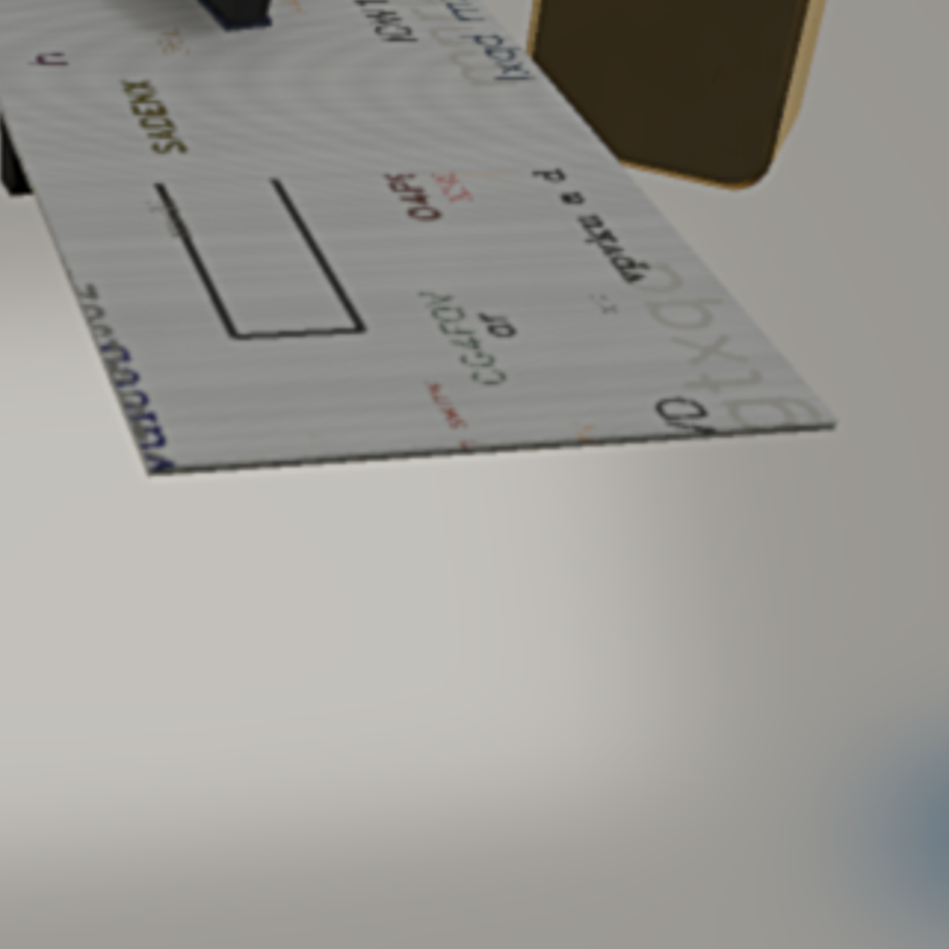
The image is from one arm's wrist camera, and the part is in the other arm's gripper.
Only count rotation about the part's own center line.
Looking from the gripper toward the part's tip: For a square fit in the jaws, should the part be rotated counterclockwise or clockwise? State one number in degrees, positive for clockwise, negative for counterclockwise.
3
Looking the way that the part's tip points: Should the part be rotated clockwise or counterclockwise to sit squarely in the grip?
Clockwise
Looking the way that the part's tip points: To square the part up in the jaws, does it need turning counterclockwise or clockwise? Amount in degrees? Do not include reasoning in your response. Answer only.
Clockwise, 3°
